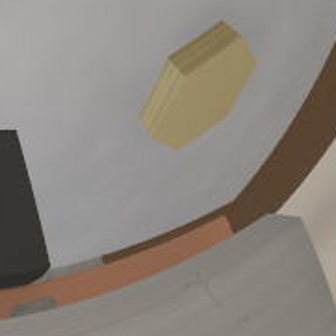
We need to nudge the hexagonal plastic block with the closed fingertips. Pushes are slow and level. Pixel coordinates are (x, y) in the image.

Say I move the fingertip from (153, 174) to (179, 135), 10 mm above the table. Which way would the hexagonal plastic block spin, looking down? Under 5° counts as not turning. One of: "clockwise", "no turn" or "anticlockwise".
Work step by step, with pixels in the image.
In the image, it goes mostly up.
The center of mass is at (200, 90). Projected to the push's height, it's at (204, 94).
The push's line passes through the center of mass.
Pushing up, through the center of mass, slides it with almost no turn.
Answer: no turn
